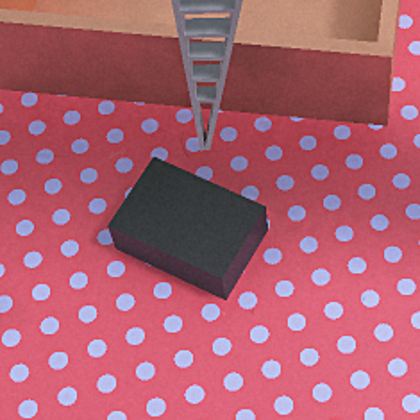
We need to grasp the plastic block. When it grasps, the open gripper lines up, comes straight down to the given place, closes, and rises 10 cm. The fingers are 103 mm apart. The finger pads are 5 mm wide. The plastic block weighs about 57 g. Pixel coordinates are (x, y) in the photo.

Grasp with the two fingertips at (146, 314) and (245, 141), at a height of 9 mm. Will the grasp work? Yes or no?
Yes
